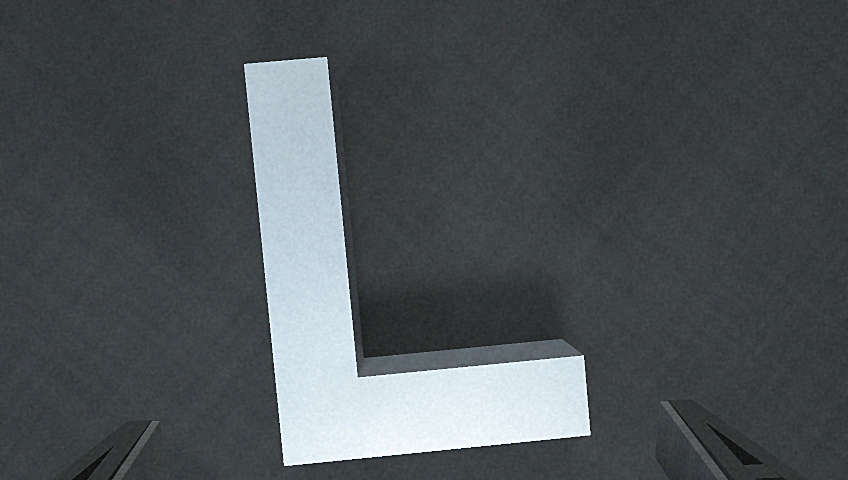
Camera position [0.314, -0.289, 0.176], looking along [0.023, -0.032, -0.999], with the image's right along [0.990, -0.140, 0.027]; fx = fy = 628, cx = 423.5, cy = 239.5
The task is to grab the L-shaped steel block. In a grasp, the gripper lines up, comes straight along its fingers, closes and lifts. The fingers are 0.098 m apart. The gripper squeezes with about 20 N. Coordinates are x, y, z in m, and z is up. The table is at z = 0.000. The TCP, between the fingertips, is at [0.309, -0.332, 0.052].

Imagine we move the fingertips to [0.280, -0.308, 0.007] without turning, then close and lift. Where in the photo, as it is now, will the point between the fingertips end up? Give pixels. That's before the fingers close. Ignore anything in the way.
[291, 307]

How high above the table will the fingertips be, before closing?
0.007 m

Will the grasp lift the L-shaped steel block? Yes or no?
Yes
